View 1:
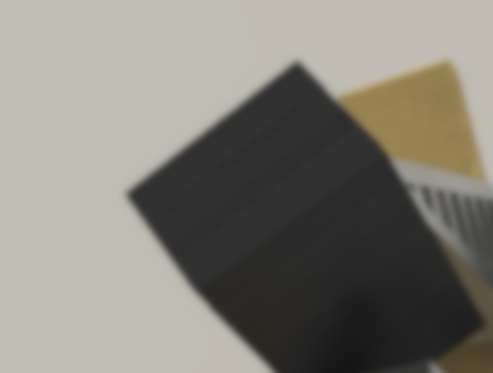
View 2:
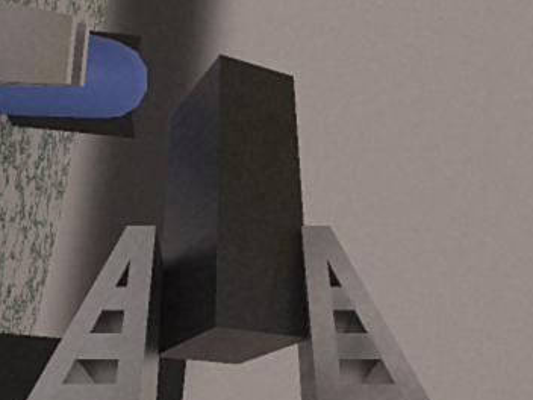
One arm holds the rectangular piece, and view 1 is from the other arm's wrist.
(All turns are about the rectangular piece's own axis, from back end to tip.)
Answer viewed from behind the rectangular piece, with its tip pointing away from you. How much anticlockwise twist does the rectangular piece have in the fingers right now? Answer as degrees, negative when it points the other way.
-26

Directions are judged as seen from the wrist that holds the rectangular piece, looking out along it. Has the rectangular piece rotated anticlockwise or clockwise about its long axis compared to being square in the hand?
Clockwise

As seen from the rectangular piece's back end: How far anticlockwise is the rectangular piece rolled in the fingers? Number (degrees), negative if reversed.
-26

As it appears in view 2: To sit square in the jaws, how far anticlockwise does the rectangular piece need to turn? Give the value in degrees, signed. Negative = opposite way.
26

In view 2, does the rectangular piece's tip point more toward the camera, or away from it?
Away
